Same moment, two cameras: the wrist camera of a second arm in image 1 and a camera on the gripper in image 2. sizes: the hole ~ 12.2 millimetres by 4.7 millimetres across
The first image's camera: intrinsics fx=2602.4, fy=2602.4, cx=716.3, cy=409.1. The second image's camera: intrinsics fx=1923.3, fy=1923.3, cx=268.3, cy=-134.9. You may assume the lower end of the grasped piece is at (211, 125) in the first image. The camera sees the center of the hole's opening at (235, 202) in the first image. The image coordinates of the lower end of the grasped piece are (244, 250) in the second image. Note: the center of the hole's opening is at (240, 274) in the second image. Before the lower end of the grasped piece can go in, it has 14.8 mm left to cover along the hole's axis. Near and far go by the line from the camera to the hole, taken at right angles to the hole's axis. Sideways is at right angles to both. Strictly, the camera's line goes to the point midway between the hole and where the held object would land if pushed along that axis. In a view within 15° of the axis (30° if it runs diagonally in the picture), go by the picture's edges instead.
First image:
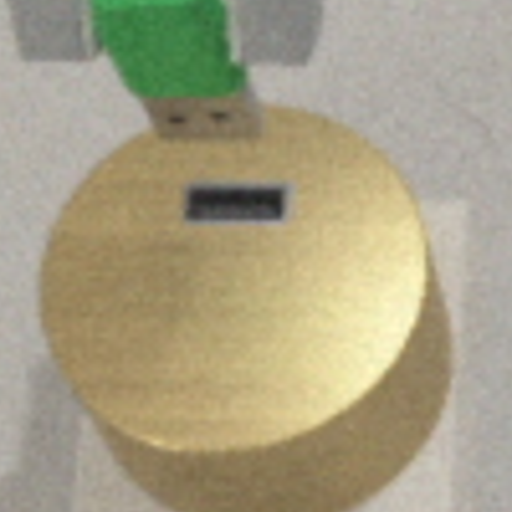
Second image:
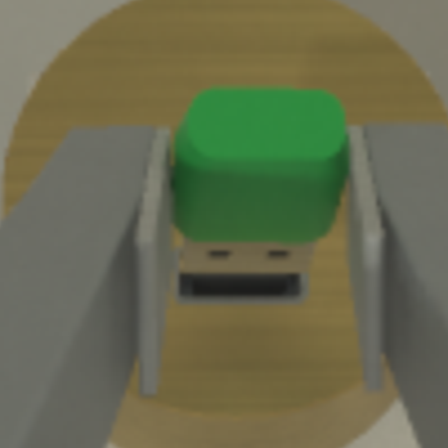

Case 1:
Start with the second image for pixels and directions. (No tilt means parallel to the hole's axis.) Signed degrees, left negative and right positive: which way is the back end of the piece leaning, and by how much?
+2°

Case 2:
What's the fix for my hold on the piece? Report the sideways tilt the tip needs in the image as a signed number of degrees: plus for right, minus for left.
2°
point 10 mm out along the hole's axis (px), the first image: (219, 163)
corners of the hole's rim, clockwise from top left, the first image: (188, 185), (286, 185), (283, 219), (184, 219)
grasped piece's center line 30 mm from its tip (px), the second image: (266, 128)
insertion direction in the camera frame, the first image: [0.03, 0.40, 0.92]
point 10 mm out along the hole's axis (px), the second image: (242, 241)

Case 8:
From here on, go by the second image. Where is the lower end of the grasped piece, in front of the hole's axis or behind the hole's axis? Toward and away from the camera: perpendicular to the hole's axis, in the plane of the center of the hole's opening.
in front

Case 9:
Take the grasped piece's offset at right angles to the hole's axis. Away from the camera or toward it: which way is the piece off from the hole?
toward
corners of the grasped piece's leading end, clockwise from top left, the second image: (180, 226), (308, 228), (309, 274), (180, 273)
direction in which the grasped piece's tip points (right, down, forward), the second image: [-0.07, 0.50, 0.86]
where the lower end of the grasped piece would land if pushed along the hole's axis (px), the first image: (236, 184)
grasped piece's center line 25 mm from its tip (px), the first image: (157, 12)
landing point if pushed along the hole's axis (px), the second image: (241, 299)
